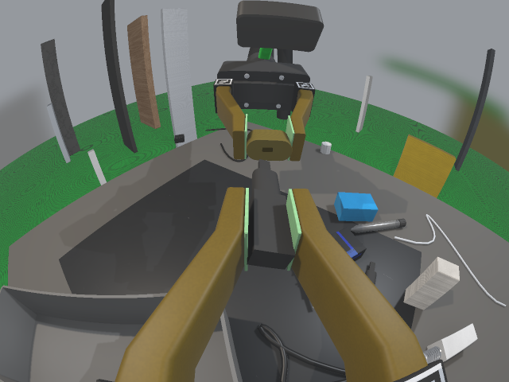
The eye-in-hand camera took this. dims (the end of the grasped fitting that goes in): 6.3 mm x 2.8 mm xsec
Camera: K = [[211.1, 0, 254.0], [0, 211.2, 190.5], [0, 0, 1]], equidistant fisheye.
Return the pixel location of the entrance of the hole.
(267, 149)

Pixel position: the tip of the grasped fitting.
(263, 162)

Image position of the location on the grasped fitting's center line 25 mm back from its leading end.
(265, 188)

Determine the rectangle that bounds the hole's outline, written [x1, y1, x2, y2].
[262, 147, 272, 152]

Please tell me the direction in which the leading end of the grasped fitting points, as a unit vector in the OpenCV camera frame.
[0.00, -0.62, 0.79]

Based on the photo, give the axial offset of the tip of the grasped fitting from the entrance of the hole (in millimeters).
11.9

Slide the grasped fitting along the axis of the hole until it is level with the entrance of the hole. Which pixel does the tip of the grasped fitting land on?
(262, 152)

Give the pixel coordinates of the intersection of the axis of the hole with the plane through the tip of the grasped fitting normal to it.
(268, 159)

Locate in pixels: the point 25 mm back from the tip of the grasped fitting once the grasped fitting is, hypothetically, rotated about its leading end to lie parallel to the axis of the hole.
(266, 188)

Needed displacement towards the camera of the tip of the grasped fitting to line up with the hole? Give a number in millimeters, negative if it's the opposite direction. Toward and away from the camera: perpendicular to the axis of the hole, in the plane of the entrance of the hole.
1.6

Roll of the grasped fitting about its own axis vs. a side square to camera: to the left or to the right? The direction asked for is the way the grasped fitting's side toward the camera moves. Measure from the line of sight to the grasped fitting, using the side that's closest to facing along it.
right

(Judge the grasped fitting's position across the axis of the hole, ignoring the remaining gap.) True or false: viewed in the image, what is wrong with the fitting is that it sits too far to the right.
False

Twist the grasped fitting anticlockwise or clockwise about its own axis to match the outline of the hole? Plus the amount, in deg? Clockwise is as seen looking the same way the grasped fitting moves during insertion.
14° anticlockwise

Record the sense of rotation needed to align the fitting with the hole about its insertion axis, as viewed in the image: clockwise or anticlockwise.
anticlockwise

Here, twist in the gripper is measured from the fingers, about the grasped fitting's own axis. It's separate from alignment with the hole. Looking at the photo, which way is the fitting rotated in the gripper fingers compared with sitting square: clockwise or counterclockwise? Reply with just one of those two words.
clockwise

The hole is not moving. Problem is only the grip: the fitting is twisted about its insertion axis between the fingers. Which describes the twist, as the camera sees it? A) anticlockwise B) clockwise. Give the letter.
B

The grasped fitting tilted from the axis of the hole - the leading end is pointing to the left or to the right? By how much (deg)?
0°

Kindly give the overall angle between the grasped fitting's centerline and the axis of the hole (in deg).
0
